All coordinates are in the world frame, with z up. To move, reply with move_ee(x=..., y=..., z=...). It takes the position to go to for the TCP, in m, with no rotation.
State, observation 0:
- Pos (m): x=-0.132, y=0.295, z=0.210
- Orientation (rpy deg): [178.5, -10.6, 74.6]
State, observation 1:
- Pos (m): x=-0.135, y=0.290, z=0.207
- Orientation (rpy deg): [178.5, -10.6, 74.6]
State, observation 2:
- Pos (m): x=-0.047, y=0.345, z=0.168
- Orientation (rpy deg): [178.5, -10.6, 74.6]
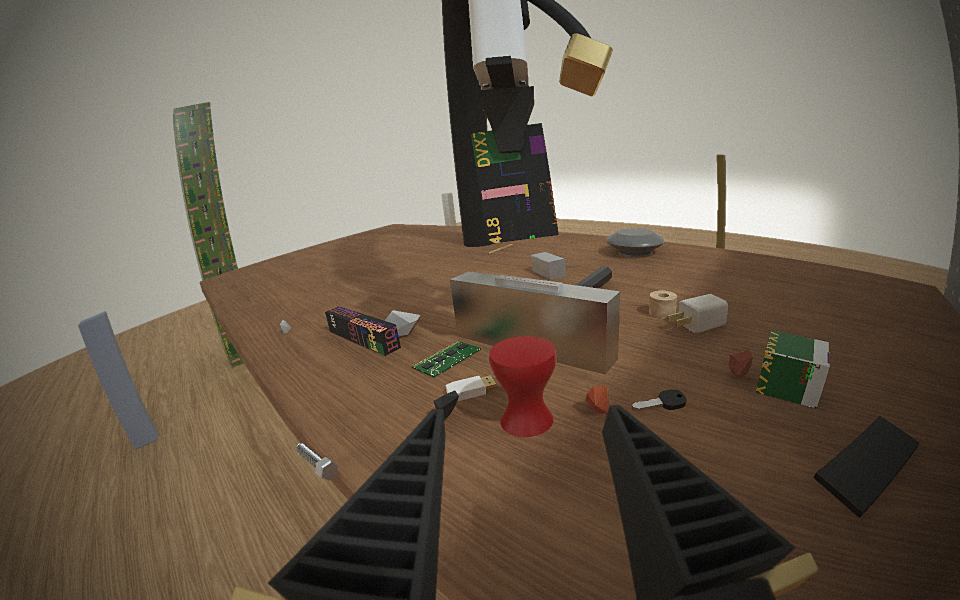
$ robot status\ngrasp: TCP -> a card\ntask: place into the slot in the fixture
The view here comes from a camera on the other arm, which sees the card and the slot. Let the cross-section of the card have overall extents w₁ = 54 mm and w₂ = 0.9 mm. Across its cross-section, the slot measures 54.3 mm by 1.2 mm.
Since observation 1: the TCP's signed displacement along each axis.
x=0.088, y=0.055, z=-0.039

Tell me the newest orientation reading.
[178.5, -10.6, 74.6]

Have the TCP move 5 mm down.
move_ee(x=-0.047, y=0.345, z=0.163)
